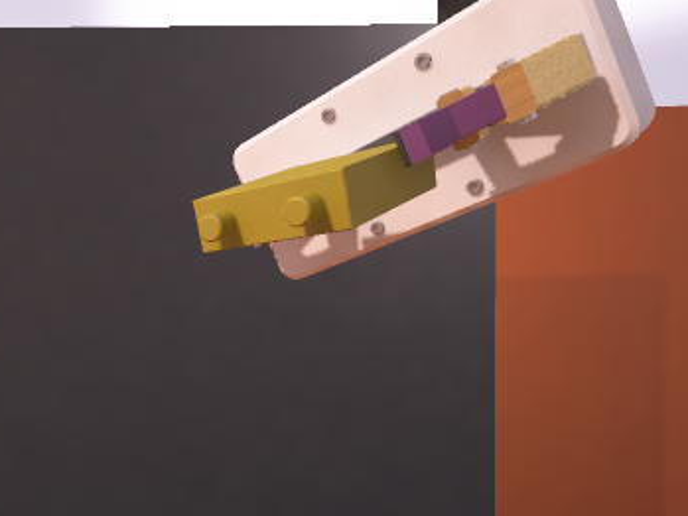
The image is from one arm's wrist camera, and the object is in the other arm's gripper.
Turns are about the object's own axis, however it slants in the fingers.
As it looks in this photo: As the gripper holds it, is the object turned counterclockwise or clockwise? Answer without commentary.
clockwise

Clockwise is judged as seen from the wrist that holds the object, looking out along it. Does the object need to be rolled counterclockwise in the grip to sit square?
no

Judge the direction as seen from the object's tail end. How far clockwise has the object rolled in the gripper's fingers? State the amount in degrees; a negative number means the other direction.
-14.0

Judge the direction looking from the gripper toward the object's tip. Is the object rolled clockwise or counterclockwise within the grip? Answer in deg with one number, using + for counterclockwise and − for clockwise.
14.0
